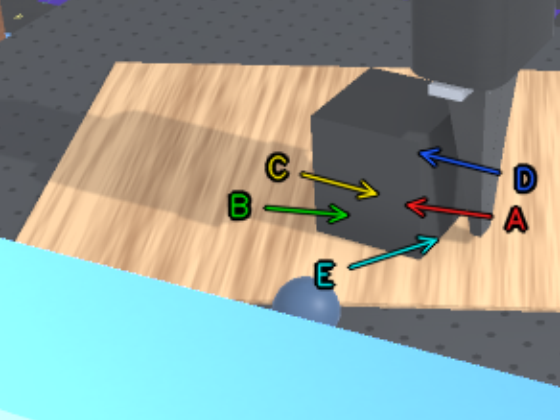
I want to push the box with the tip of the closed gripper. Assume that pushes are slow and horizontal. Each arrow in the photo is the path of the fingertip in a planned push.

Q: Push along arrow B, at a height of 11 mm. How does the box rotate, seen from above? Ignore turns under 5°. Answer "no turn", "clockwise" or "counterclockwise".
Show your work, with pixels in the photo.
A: The push goes from (266, 207) to (346, 215).
In the photo, it goes mostly right.
The center of mass is at (394, 161). Projected to the push's height, it's at (395, 201).
The push's line passes below the center of mass.
Pushing right, below the center of mass, turns it counterclockwise.
Answer: counterclockwise
